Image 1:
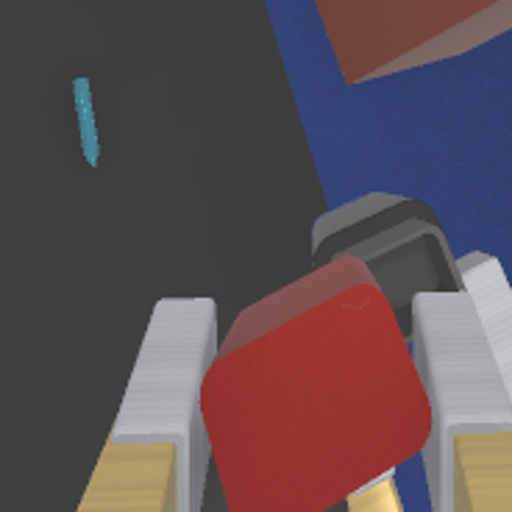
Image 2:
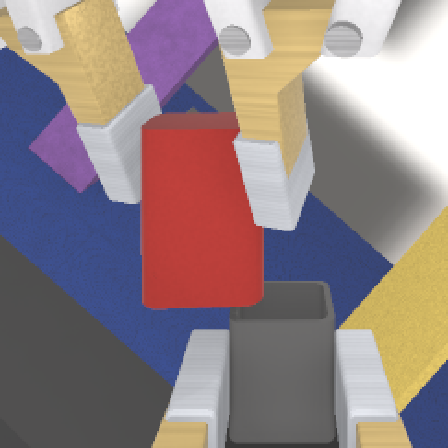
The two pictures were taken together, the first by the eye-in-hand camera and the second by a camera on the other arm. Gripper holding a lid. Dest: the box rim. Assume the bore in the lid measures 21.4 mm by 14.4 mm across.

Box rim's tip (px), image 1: (401,290)
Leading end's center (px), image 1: (314,338)
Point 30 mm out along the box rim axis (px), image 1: (429,326)
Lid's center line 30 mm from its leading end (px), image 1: (315,393)
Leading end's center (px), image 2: (206,283)
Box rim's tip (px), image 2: (282,299)
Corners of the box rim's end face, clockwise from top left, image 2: (235,280), (328,280), (335,322), (228,322)
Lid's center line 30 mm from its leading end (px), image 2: (206,140)
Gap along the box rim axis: 3.6 mm
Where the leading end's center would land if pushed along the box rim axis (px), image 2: (206,300)
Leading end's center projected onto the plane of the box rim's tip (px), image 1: (314,334)
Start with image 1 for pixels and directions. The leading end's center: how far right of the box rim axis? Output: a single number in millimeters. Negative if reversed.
-14.6
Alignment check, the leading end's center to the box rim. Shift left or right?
Right
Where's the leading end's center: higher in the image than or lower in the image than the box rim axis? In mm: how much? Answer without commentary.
Lower, 5.9 mm
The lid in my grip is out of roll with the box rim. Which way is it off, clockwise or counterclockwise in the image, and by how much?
Counterclockwise, by 3°.
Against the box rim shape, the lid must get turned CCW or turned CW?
CW
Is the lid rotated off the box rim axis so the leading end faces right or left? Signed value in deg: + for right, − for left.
0
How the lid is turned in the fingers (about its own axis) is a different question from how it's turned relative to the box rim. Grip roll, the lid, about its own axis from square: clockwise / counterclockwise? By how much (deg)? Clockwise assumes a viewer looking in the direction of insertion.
Counterclockwise, 23°
